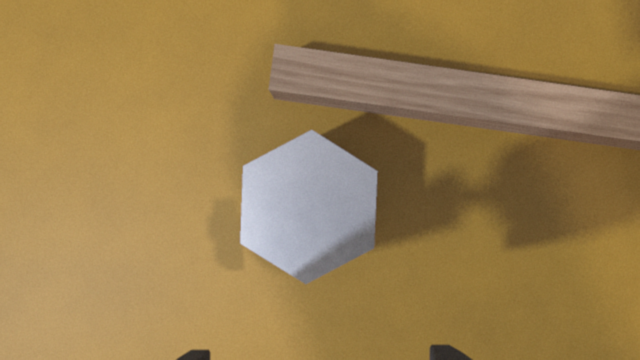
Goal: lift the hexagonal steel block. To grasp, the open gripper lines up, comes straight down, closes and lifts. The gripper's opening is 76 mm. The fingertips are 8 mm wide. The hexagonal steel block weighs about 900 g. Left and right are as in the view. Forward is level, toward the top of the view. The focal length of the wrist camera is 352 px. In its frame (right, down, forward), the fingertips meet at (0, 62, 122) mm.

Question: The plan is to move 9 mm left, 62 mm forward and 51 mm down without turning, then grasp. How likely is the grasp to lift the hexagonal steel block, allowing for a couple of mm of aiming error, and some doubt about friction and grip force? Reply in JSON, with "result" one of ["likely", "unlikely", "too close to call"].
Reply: {"result": "likely"}

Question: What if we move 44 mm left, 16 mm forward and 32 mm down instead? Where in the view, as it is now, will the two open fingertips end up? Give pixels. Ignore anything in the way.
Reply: (132, 286) and (306, 282)

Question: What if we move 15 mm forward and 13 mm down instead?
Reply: (220, 304) and (419, 300)
